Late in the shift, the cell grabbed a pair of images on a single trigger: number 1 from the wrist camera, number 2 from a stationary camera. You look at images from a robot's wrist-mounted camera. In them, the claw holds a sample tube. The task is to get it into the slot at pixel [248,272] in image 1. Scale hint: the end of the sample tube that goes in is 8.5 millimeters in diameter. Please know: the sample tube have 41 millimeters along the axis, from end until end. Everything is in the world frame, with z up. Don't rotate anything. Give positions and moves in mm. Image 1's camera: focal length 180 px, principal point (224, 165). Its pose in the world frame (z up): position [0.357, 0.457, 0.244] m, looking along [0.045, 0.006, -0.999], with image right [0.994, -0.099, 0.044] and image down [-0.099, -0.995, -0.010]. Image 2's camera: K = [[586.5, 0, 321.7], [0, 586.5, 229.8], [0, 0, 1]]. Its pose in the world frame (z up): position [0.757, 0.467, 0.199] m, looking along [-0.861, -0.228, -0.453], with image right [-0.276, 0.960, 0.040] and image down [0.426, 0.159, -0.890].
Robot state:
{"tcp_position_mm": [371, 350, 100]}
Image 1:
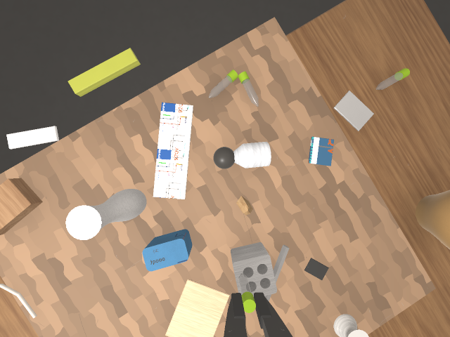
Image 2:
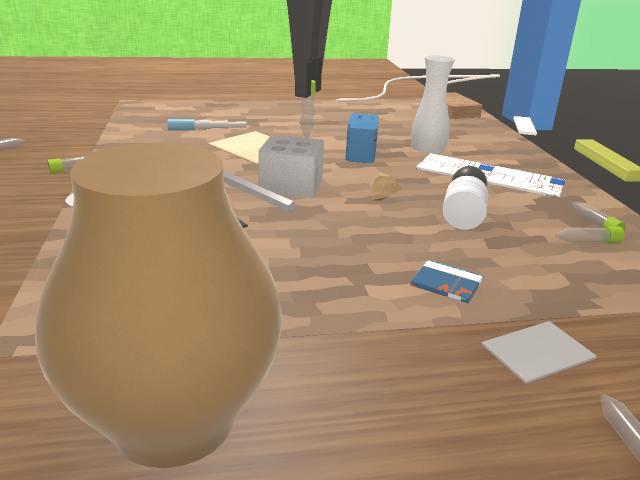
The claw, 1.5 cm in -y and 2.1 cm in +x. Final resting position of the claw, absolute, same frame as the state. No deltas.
[392, 335, 100]
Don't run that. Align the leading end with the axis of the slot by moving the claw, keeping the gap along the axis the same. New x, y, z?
[378, 350, 100]
